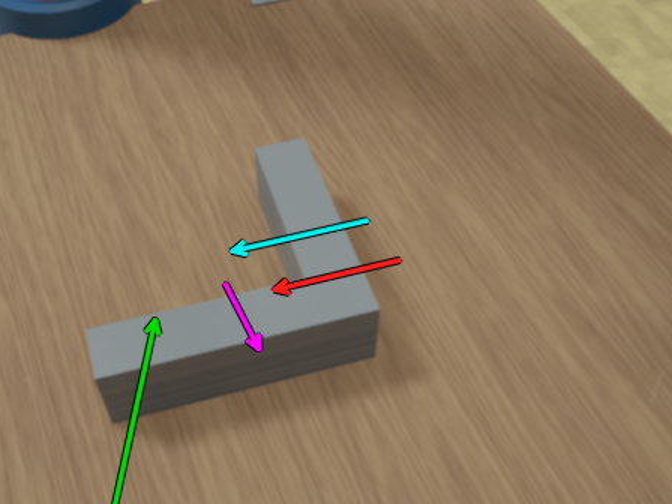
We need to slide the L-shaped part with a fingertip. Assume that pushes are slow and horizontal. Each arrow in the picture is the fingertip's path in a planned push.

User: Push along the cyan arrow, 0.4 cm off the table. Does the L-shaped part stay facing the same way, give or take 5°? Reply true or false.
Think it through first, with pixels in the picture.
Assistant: The push goes from [366, 220] to [232, 251].
In the picture, it goes mostly left.
The center of mass is at [267, 292]. Projected to the push's height, it's at [268, 310].
The push's line passes above the center of mass.
Pushing left, above the center of mass, turns it counterclockwise.
Answer: false
